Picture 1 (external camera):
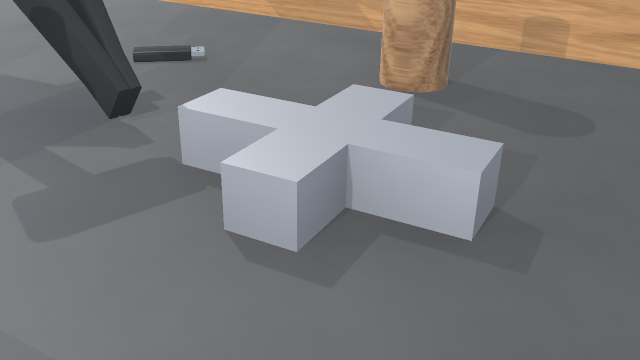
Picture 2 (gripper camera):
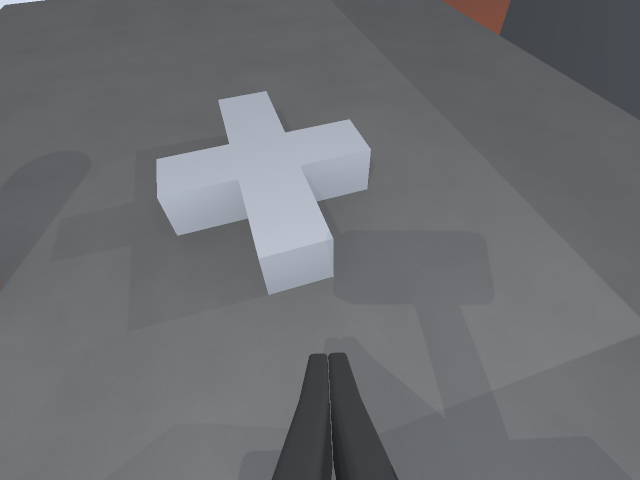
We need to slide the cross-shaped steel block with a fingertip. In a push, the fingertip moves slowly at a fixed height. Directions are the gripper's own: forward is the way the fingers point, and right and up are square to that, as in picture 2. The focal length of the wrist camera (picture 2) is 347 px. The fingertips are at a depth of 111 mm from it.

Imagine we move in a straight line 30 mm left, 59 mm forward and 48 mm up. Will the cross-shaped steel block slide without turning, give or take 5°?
No

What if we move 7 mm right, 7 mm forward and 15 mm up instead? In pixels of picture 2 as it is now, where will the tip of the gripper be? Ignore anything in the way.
(348, 330)
